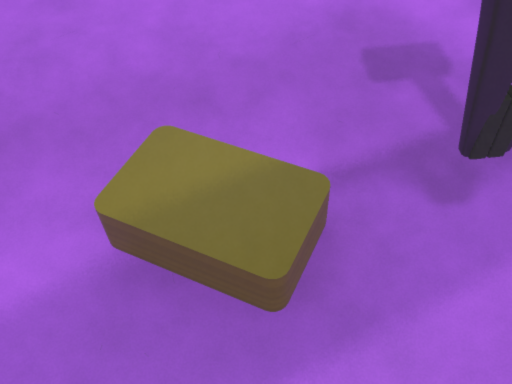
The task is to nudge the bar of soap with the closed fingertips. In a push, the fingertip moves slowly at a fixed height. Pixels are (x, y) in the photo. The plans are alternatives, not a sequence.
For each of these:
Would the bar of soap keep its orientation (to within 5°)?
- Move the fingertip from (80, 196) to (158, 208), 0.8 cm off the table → Yes.
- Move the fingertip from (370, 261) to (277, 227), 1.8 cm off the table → Yes.
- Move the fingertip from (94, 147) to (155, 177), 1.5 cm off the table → Yes.
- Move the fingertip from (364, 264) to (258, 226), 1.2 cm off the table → Yes.
